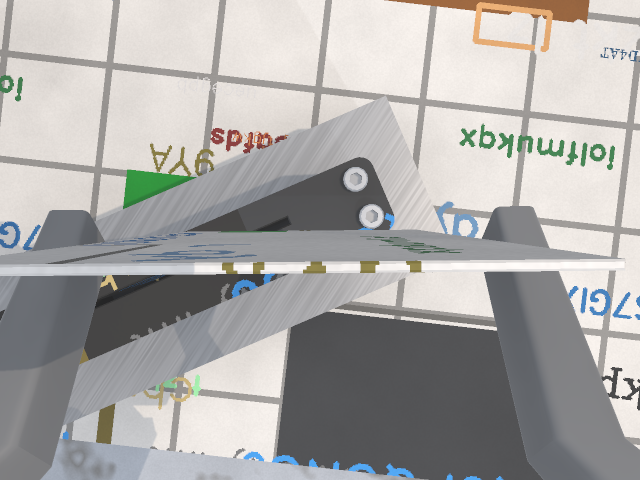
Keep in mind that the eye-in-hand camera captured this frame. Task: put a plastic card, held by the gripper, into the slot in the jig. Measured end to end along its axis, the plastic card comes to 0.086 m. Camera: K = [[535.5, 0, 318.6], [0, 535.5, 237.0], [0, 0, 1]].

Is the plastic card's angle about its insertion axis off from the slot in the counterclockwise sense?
No.
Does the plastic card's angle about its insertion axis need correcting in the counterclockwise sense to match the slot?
Yes.
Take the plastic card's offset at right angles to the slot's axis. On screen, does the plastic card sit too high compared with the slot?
Yes
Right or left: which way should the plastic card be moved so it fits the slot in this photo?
left
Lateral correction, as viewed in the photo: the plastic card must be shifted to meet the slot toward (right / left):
Left
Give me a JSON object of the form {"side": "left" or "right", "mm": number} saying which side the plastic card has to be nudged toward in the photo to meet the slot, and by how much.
{"side": "left", "mm": 28.9}
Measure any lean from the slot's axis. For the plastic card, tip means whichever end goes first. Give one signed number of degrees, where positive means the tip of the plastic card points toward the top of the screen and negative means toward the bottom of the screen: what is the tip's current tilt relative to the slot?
1.7
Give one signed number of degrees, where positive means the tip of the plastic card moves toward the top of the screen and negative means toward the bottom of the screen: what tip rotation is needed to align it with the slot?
-1.7
